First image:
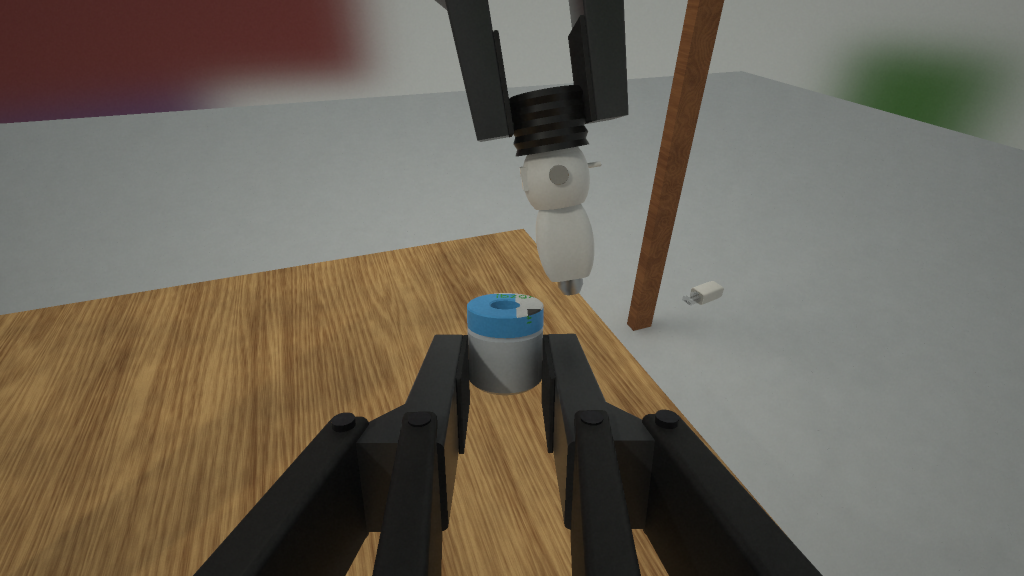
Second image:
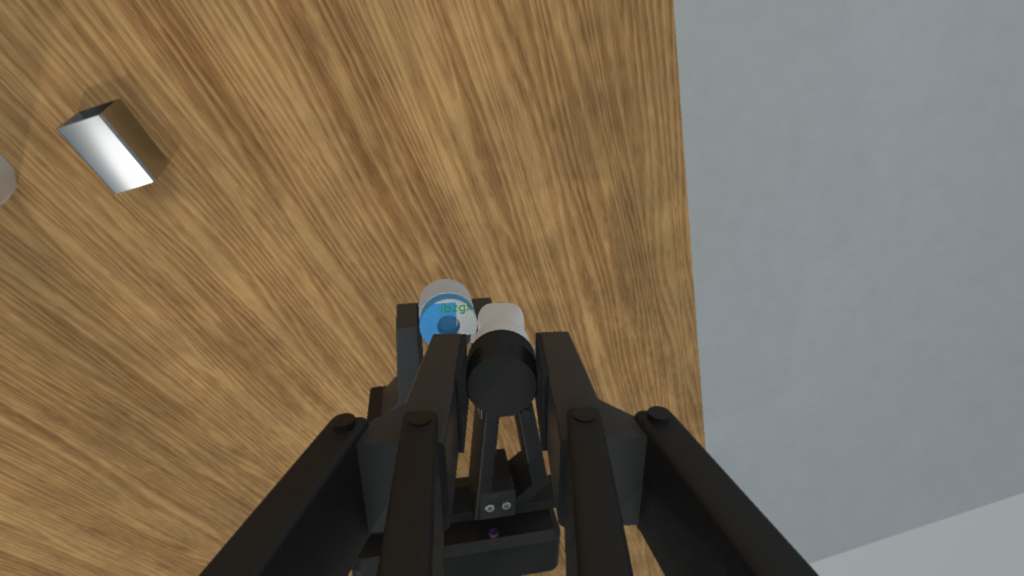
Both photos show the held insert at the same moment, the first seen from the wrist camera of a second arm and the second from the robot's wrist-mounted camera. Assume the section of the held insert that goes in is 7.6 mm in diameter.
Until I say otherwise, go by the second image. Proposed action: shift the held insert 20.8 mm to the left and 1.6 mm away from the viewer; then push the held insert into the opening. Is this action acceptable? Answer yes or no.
No. Tilt the held insert's tail end 9 deg to the right and 3 deg away from the viewer, pivoting on its tip. Then make that move, and guide it straight in.
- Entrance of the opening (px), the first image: [505, 304]
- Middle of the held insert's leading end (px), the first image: [571, 292]
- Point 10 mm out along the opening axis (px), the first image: [505, 270]
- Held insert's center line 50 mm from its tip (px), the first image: [547, 119]
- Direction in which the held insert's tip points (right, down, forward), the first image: [0.16, 0.95, 0.26]
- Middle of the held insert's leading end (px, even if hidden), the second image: [500, 308]
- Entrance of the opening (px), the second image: [448, 326]
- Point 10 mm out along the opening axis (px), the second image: [450, 337]
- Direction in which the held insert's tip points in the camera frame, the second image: [-0.03, -0.34, 0.94]
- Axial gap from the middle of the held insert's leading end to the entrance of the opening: 1.4 mm
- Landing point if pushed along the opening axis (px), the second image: [500, 307]
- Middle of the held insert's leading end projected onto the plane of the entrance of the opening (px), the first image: [571, 296]
